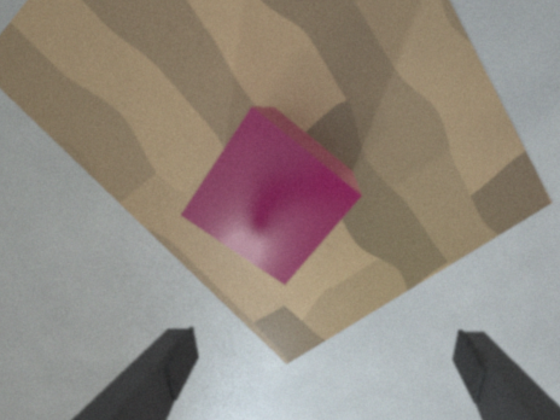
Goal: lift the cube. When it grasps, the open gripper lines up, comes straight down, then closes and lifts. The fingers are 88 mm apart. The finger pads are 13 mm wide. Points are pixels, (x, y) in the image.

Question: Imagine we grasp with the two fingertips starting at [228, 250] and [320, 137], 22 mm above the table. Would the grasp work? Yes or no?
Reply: Yes
